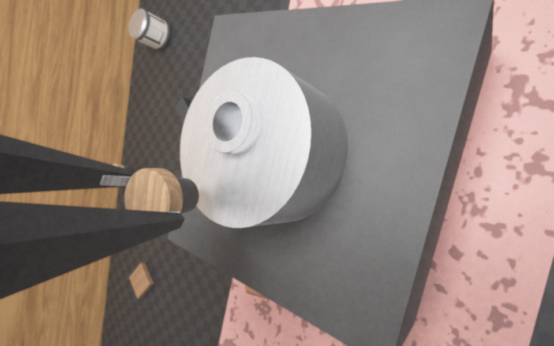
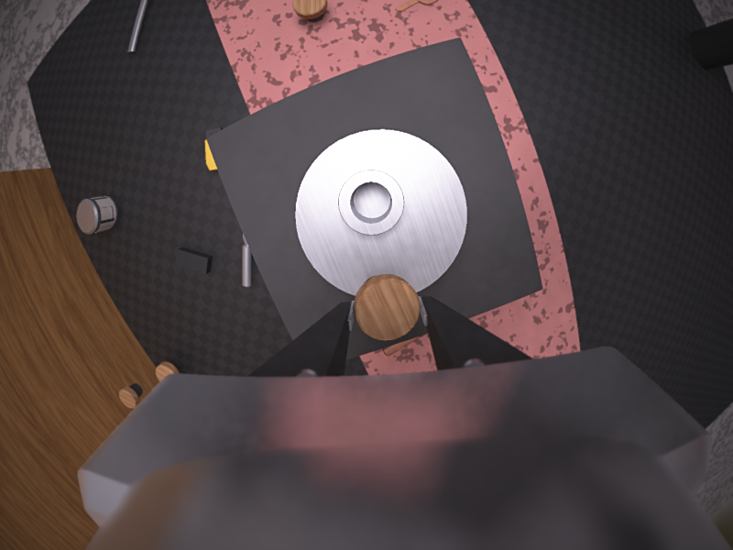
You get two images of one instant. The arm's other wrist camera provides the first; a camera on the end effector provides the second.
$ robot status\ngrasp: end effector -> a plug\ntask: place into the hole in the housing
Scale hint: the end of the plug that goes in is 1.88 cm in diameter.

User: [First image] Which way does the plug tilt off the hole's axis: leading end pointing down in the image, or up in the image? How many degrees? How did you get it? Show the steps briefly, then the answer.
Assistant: Leading end at (185, 195)
20 mm back along its center line: (153, 198)
If it were straight, that would be at (148, 194)
The difference has a component of 3.2 px down in the image
At about 2.3 px/mm, that's 3.2 / 2.3 = 1.4 mm
Its back end leans asin(1.4 / 20) = 4° that way, so its leading end points up in the image
Answer: 4° up

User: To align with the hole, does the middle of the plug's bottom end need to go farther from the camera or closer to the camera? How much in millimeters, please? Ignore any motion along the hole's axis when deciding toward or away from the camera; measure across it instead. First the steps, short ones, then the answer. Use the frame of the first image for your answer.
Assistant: Leading end at (185, 195), hole at (226, 121)
Gap along the axis ≈ 5.2 mm
Pushed straight in, it lands at (193, 195)
Its miss has a component of 22.5 px farther from the camera
Scale that way ≈ 1.43 px/mm
Offset = 22.5 / 1.43 = 15.7 mm
Answer: 15.7 mm closer

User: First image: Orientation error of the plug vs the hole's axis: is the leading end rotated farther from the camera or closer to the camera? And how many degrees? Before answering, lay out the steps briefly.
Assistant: Leading end at (185, 195)
20 mm back along its center line: (153, 198)
If it were straight, that would be at (148, 194)
The difference has a component of 4.5 px closer to the camera
At about 1.4 px/mm, that's 4.5 / 1.4 = 3.2 mm
Its back end leans asin(3.2 / 20) = 9° that way, so its leading end points farther from the camera
Answer: 9° farther
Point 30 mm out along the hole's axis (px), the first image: (173, 105)
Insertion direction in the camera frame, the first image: [0.56, 0.07, 0.83]
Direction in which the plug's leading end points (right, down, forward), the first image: [0.43, -0.02, 0.90]
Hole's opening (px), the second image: (371, 202)
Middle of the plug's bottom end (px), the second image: (378, 292)
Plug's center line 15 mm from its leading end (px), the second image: (384, 303)
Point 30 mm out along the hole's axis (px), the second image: (369, 207)
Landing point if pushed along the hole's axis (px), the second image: (378, 288)

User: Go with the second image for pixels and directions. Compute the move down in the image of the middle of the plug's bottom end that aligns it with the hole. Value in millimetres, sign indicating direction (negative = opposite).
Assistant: -40.8

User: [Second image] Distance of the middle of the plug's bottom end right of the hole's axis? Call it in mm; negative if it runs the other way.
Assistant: 3.6
